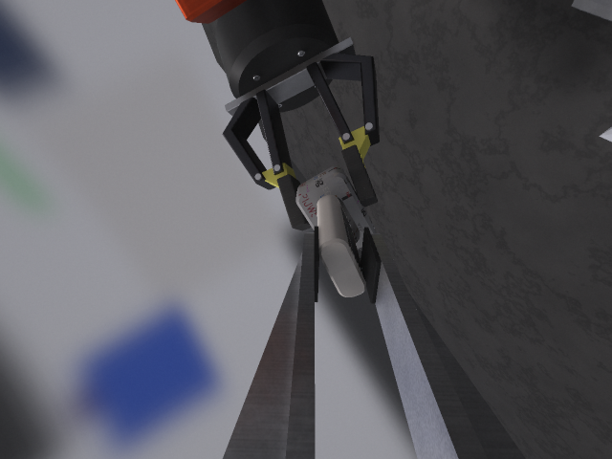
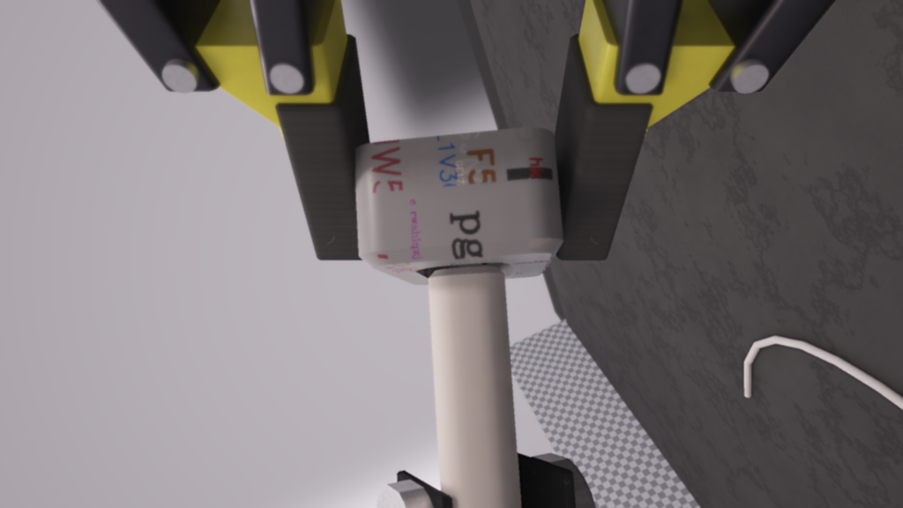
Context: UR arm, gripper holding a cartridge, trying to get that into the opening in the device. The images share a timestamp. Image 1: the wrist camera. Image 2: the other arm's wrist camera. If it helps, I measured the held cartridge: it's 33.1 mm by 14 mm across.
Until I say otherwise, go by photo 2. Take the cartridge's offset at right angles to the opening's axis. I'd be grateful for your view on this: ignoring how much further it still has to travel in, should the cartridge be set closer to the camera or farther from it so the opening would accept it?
farther

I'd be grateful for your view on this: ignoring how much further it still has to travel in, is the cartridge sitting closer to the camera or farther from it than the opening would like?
closer

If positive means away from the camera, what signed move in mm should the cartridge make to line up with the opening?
+4 mm
